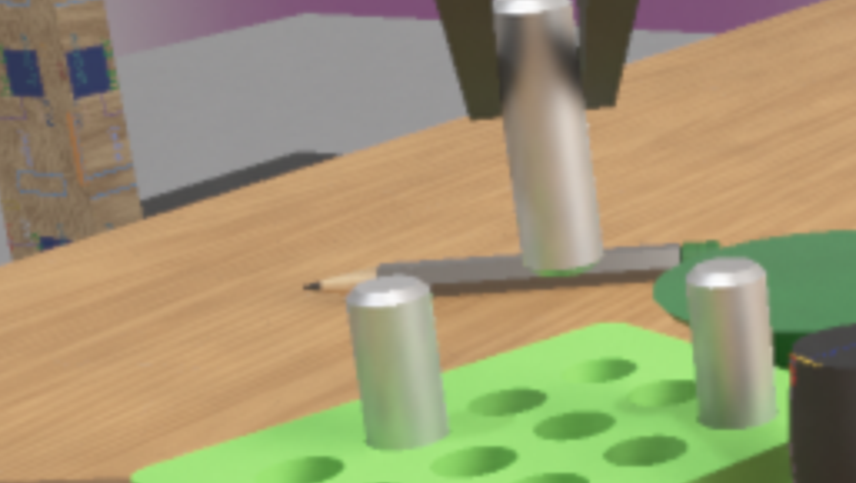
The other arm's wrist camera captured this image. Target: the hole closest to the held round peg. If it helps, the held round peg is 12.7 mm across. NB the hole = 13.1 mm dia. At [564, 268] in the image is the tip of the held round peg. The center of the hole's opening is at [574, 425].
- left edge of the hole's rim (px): [532, 430]
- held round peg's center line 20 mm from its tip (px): [548, 147]
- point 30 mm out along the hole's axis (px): [553, 249]
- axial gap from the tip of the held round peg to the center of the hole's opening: 26 mm
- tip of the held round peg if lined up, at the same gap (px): [556, 275]
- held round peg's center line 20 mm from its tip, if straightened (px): [550, 147]
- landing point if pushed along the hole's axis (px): [581, 416]
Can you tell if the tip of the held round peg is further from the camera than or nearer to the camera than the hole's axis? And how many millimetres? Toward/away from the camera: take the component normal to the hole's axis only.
4 mm further
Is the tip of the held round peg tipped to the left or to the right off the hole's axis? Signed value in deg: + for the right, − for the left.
1
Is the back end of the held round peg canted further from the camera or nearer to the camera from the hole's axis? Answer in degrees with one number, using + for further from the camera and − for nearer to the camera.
0
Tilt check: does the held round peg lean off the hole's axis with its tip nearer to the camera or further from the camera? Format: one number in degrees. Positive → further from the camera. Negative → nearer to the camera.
0
